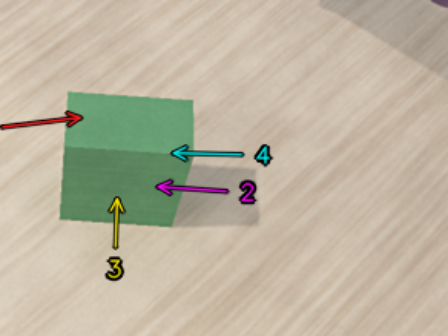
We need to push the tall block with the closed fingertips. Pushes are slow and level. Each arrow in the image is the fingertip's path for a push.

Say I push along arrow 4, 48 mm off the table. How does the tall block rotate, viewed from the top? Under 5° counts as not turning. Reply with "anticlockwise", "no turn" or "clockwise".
no turn

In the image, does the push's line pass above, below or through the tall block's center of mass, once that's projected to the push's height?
Through it

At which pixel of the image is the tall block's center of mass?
(122, 163)

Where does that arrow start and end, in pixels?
From (241, 154) to (173, 153)
